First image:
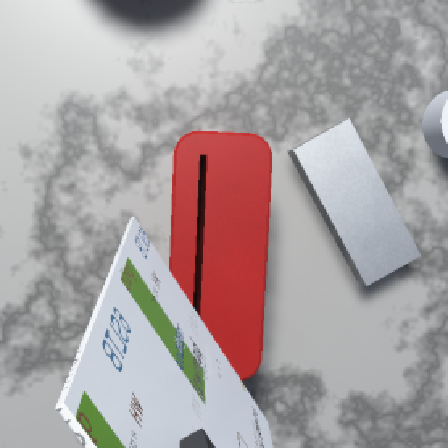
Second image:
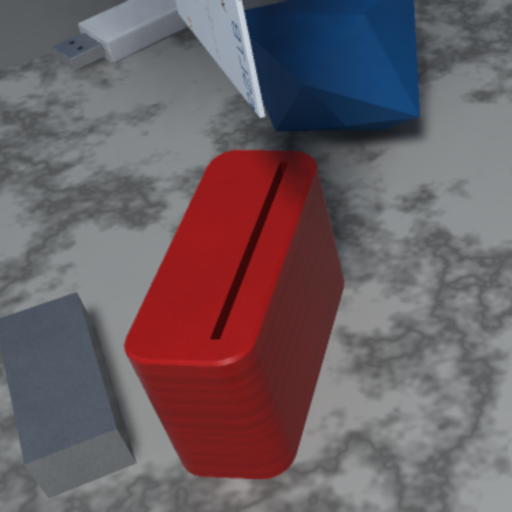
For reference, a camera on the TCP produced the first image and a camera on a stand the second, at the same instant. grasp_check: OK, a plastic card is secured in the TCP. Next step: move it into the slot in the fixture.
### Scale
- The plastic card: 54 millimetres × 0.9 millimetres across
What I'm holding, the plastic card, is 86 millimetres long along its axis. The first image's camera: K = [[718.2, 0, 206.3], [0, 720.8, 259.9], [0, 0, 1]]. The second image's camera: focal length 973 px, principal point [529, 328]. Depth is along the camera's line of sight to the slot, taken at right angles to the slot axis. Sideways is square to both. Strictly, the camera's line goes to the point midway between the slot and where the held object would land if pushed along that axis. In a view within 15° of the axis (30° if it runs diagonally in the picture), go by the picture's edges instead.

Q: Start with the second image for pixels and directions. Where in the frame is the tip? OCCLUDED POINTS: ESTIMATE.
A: [217, 61]
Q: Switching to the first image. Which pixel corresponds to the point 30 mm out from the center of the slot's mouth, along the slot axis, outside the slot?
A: [202, 275]
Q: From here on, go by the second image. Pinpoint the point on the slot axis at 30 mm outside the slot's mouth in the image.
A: [214, 125]
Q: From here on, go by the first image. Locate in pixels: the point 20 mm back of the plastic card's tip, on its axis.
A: [203, 359]
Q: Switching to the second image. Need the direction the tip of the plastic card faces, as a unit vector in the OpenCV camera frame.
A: [0.01, 0.77, 0.64]
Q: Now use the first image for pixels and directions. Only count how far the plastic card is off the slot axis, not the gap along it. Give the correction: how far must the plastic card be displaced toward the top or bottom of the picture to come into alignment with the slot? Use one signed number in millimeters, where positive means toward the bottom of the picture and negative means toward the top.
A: -9.1 mm
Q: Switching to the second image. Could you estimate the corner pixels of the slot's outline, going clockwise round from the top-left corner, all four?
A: [279, 163], [288, 163], [220, 338], [210, 337]
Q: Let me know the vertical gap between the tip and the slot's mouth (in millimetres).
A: 38.2
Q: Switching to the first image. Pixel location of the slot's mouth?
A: [198, 260]
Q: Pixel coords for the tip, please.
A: [201, 323]
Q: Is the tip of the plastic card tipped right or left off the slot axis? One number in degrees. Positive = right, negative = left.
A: 1
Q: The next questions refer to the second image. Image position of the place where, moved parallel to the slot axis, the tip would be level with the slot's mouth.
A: [264, 214]
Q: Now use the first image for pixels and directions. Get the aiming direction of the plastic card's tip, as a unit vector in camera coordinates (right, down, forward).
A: [-0.03, -0.25, 0.97]
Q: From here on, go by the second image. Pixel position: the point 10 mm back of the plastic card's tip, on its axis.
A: [206, 9]
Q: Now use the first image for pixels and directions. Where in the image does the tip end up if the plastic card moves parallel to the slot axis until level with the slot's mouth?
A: [197, 294]
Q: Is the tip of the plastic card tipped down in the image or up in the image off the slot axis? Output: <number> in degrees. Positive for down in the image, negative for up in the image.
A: -8
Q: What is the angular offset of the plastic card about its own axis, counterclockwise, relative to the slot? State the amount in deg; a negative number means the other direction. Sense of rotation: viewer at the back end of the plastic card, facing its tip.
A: 34
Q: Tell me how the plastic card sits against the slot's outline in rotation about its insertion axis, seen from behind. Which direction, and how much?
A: Counterclockwise, 34 degrees
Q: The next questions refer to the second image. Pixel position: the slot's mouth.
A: [252, 242]
